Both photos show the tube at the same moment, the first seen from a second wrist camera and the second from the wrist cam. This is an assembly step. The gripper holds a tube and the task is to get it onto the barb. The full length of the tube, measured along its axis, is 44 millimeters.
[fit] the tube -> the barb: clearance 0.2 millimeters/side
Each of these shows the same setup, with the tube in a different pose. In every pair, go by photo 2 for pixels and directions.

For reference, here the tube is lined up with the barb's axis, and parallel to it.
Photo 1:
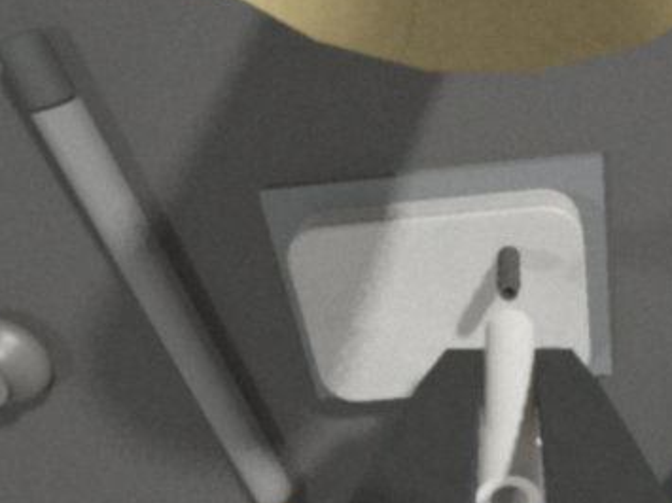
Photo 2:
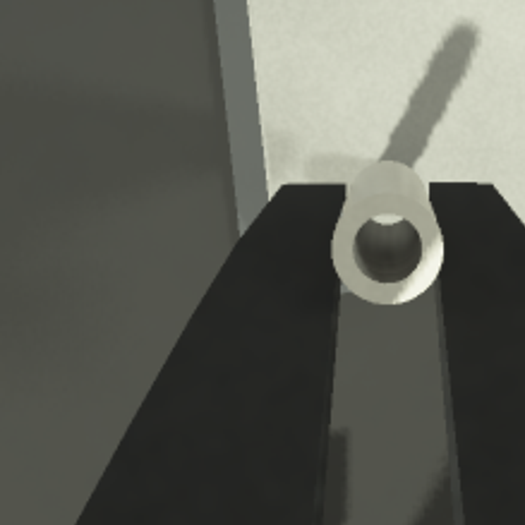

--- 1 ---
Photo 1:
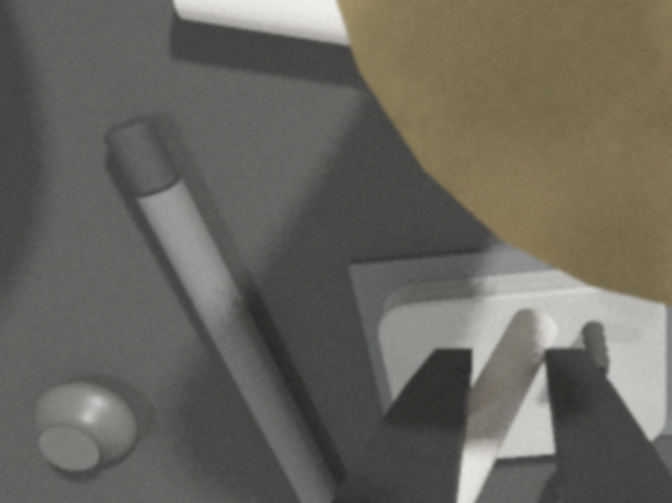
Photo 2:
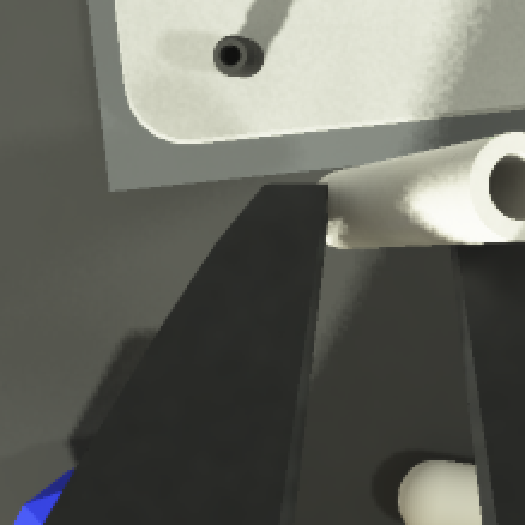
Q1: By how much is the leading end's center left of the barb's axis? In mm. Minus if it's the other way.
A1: -14
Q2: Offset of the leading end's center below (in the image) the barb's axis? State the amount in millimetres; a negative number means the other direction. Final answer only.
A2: 18
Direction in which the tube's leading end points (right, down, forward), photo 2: [-0.36, 0.09, 0.93]
